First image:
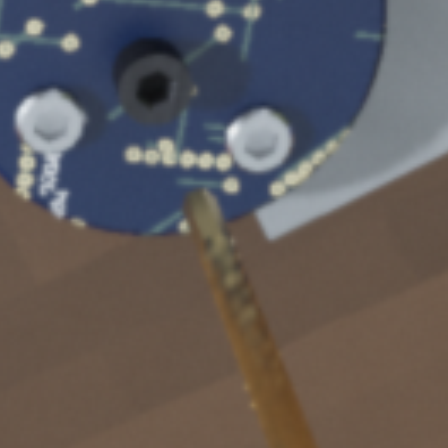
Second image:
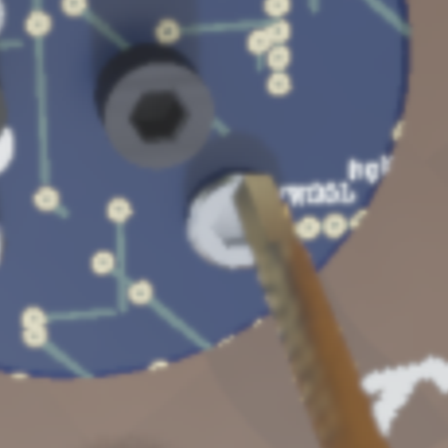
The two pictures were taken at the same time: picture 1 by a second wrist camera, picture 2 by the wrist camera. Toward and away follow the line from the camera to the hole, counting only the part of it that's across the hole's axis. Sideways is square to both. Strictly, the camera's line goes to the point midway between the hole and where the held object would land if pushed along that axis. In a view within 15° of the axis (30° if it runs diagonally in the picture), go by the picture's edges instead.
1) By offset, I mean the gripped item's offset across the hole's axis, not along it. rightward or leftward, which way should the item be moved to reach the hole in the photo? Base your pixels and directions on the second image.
leftward
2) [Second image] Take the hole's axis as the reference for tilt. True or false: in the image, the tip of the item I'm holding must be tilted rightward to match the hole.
False
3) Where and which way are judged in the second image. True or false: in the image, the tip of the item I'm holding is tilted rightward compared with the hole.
True
